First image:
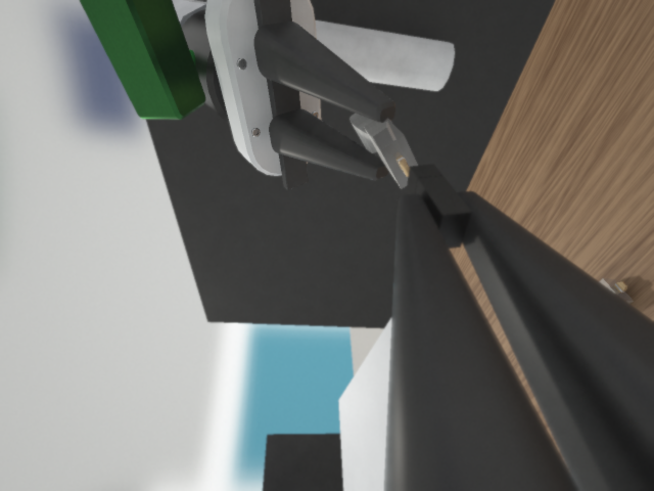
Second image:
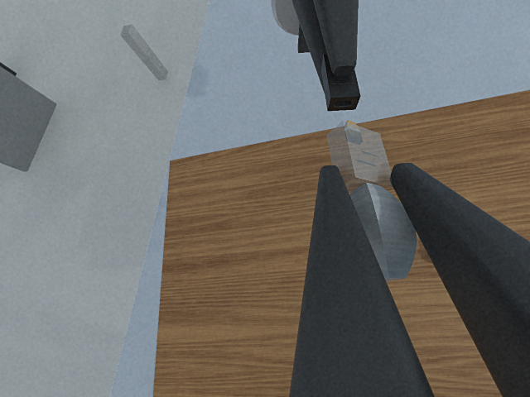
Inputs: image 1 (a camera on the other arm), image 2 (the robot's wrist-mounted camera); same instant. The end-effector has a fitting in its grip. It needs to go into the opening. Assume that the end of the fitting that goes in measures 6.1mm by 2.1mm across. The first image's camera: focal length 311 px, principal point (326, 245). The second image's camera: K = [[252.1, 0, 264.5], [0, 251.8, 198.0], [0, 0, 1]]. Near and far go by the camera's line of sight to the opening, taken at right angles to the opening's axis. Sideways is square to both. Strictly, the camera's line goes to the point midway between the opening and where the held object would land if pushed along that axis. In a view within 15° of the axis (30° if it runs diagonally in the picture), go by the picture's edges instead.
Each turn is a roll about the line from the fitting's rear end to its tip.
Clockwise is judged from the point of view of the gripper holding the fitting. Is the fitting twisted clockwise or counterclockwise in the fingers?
clockwise
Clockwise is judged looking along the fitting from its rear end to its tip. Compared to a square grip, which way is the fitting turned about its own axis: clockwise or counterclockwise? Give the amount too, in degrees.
clockwise, 29°
